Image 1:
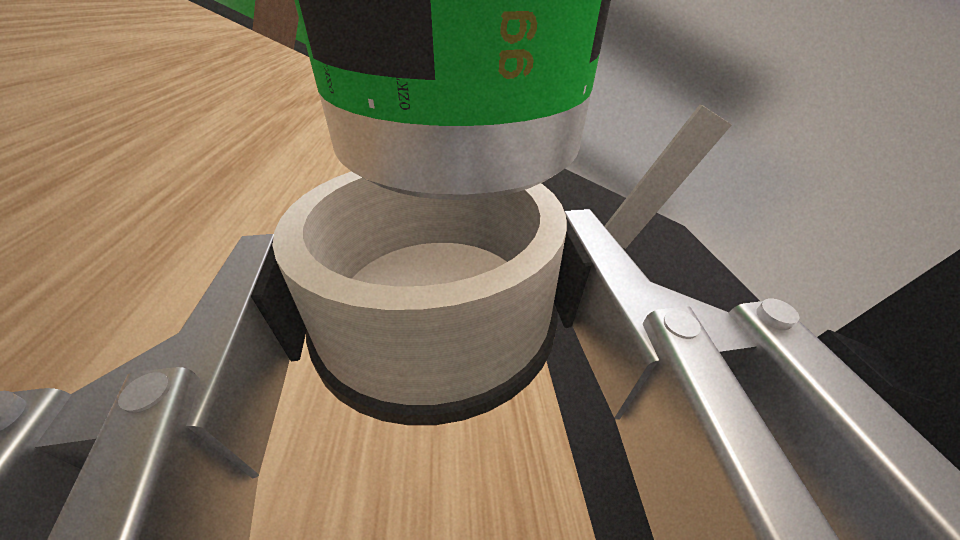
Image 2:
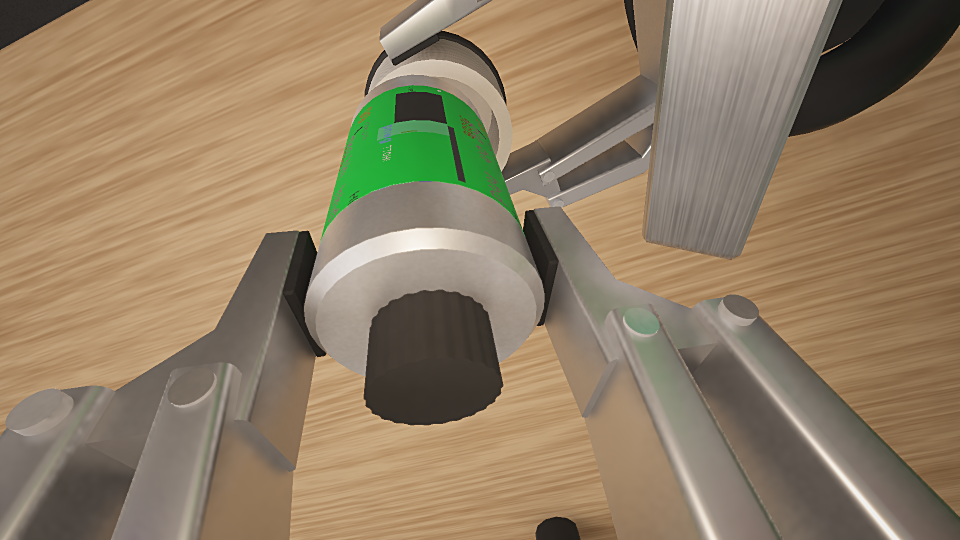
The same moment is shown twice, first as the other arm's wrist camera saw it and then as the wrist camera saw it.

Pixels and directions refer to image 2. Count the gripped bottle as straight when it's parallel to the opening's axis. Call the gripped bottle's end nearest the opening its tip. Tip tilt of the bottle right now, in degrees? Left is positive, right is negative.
+2°
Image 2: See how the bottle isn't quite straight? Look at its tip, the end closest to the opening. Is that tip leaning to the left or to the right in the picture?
Left
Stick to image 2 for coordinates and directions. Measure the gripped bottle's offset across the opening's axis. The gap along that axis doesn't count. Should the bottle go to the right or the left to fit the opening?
It should go to the right.
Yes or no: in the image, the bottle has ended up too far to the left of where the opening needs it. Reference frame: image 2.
Yes
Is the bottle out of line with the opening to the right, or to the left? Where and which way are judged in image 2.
left
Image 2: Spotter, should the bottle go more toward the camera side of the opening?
No
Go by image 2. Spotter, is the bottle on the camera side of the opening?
Yes
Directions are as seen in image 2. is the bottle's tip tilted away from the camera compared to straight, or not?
yes
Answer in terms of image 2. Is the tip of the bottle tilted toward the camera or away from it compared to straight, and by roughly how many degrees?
Away from the camera, 2°
